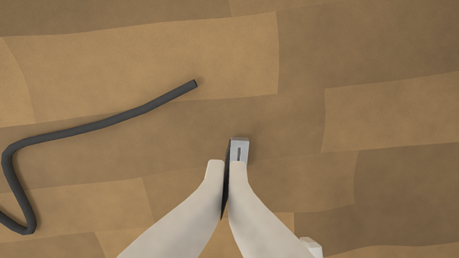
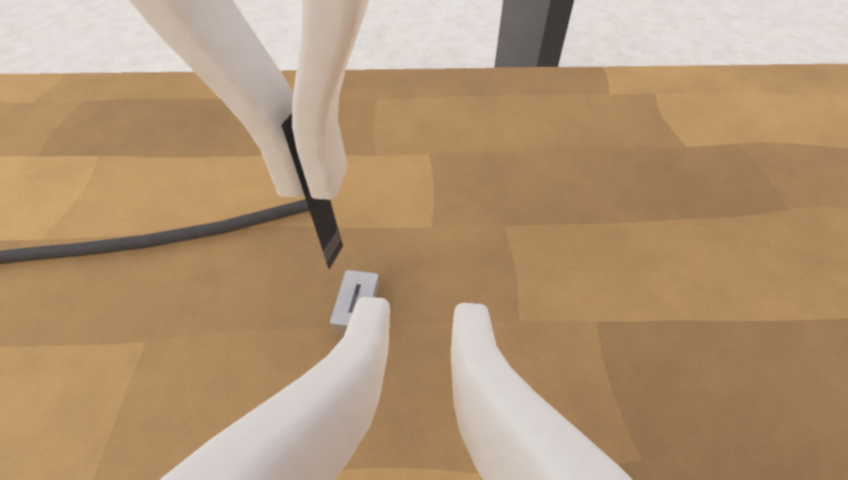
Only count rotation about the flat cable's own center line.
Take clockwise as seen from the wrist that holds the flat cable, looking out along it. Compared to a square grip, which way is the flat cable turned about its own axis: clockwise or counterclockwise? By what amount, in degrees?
11.4° clockwise

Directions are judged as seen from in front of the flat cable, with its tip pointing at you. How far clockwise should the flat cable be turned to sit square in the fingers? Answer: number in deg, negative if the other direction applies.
11.4

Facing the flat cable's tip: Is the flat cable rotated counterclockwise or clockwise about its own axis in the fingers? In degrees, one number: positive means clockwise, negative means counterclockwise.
-11.4
